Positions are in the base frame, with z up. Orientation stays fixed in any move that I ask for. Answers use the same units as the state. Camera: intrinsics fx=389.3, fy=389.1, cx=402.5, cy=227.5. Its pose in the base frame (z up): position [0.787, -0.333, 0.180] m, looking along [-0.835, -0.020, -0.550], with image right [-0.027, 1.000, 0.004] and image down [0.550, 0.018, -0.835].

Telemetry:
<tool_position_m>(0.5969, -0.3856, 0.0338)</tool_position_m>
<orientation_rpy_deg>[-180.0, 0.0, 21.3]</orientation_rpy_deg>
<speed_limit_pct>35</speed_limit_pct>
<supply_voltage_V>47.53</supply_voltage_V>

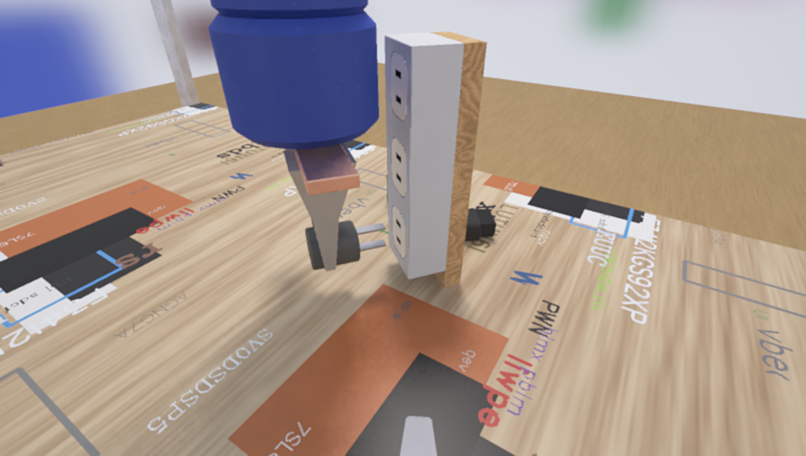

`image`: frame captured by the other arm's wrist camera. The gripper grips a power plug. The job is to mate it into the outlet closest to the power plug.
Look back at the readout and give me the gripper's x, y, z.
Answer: (0.5969, -0.3856, 0.0338)
